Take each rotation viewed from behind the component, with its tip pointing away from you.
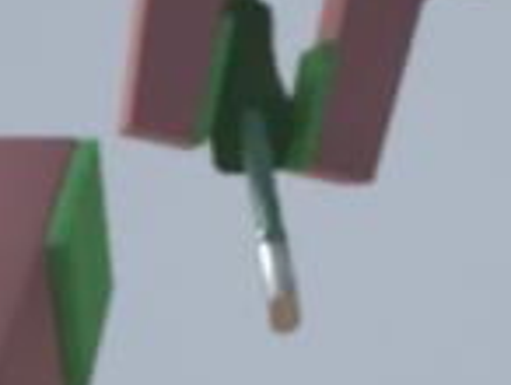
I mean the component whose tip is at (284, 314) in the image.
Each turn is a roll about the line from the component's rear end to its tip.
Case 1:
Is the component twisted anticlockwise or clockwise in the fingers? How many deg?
Clockwise, 19°

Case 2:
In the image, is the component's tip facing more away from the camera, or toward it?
Toward
